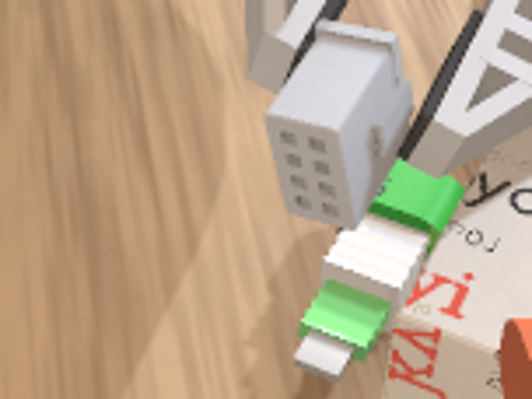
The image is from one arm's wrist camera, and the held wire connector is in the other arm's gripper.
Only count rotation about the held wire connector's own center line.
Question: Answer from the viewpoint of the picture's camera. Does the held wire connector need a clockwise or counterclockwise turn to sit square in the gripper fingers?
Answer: Clockwise
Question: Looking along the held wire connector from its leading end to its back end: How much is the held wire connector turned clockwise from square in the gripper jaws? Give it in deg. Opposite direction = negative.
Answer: -26
